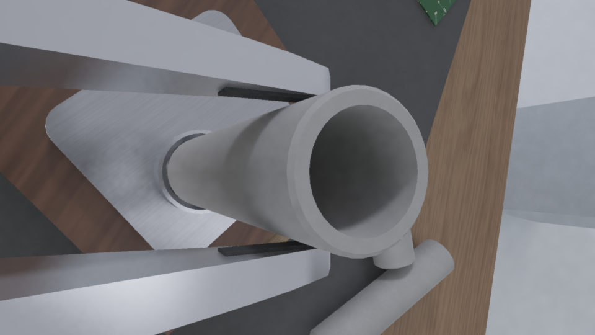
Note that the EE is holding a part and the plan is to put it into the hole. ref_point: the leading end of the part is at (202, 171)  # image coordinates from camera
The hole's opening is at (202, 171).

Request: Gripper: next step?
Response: It's lined up and straight, so guide it straight in.
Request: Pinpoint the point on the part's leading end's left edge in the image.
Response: (167, 171)
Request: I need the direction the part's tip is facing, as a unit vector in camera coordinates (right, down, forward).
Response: [-0.46, 0.00, 0.89]
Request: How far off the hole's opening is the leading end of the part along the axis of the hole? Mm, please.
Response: Hard to tell when looking along the axis: probably 0 to 10 mm. A look from the side would settle it.
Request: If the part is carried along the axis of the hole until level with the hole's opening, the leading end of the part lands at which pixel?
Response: (202, 171)
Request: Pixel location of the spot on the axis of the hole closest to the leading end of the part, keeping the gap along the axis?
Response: (202, 171)
